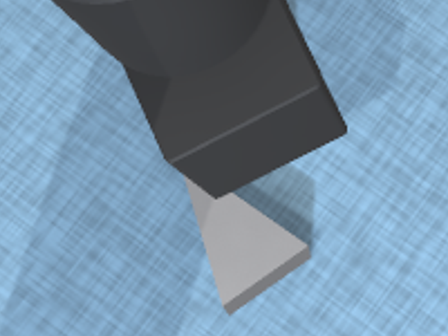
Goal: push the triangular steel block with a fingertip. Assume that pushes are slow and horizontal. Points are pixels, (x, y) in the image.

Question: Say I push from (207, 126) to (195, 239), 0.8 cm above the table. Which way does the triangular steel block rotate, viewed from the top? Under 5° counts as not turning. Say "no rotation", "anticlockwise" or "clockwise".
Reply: anticlockwise
